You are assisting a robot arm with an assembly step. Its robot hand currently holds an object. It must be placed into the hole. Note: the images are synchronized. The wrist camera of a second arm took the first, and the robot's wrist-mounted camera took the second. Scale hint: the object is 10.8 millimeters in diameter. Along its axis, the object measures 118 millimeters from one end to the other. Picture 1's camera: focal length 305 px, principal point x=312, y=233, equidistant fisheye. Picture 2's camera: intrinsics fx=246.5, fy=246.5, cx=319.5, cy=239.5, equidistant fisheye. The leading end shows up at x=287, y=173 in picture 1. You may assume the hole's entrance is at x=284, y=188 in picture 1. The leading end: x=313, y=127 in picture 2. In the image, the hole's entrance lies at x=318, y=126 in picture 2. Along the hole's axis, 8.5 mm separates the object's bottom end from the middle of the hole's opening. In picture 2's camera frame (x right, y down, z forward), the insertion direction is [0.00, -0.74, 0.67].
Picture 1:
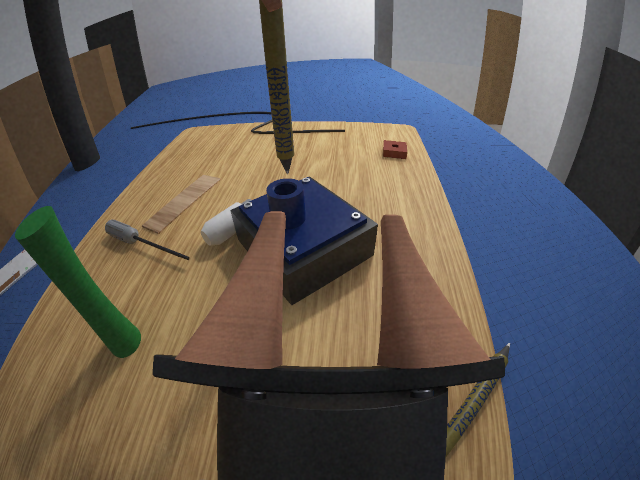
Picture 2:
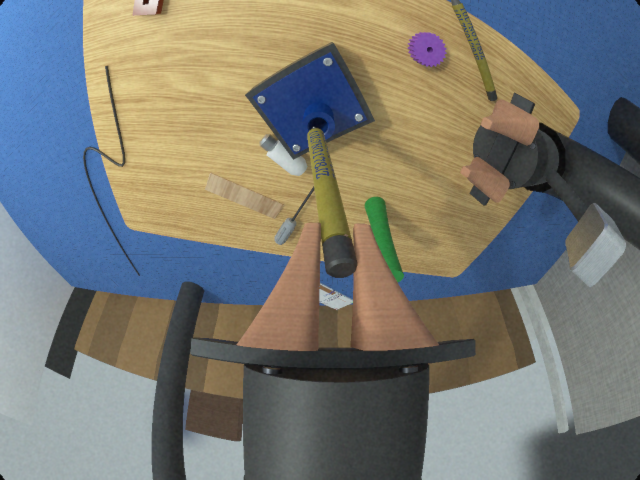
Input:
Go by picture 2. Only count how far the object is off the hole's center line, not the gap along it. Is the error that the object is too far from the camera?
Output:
No
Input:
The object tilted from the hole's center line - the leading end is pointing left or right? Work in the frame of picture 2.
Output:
Left
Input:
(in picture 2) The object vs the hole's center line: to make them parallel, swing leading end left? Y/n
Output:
No
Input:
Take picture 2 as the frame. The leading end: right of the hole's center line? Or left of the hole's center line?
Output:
Left
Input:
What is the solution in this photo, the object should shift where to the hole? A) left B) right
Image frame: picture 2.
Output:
B
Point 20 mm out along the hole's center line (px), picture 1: x=281, y=160
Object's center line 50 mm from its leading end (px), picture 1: x=279, y=100
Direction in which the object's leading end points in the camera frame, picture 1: [0.04, 0.68, 0.74]
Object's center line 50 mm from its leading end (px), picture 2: x=321, y=163
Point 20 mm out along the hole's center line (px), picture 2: x=318, y=137
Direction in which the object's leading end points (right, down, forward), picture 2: [-0.10, -0.74, 0.66]
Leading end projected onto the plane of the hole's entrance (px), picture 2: x=314, y=123
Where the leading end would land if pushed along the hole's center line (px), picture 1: x=288, y=185
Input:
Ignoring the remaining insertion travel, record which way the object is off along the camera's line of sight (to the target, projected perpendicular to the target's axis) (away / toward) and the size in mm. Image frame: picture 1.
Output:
Away, 2.9 mm
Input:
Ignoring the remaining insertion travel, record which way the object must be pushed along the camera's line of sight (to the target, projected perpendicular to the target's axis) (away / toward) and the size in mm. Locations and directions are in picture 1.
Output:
Toward, 2.9 mm
